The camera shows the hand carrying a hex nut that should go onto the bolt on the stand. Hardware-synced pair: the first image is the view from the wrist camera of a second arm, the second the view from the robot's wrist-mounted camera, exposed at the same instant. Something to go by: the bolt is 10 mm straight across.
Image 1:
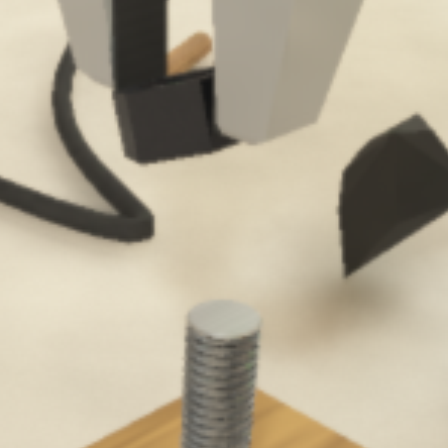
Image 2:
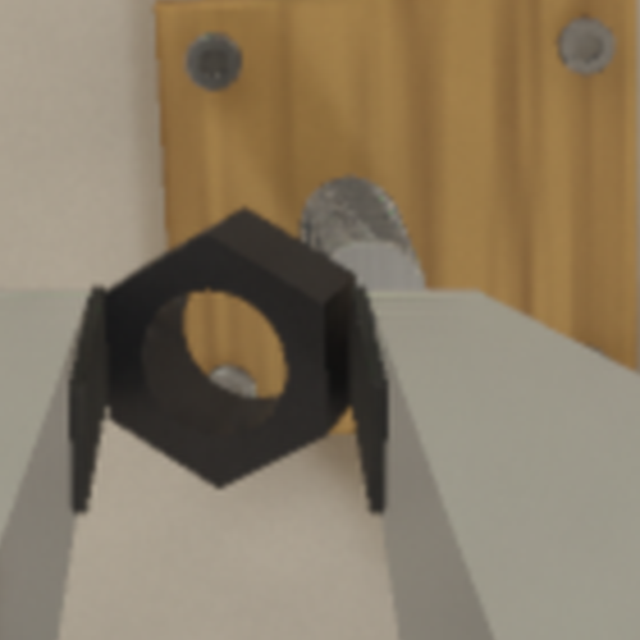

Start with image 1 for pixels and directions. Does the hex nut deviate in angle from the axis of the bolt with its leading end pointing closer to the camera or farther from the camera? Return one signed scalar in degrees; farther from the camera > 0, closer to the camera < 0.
-13
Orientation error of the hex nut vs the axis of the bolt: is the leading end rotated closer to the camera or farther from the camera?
closer
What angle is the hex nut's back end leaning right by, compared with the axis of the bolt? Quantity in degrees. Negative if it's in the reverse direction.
-14
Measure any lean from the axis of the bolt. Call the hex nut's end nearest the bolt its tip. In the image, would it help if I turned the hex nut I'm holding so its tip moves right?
No
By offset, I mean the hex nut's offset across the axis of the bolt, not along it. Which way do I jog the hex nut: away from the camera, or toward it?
toward
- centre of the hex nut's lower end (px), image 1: (193, 147)
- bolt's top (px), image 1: (224, 316)
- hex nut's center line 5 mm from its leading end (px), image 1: (185, 106)
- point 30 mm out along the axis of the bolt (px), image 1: (240, 84)
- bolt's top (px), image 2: (370, 296)
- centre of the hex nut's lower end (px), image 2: (251, 329)
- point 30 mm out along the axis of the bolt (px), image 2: (404, 417)
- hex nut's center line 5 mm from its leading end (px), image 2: (229, 349)
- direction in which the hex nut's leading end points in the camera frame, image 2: [0.32, -0.18, 0.93]
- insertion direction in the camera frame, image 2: [0.00, -0.18, 0.98]
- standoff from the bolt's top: 19 mm
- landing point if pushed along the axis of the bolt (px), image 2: (248, 263)
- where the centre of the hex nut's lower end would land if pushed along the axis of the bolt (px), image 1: (186, 280)
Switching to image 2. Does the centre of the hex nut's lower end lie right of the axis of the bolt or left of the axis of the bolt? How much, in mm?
left, 9 mm
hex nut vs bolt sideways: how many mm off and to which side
9 mm, left
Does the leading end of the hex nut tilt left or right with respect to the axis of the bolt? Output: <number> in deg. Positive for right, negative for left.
19
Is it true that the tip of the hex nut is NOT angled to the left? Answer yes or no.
yes
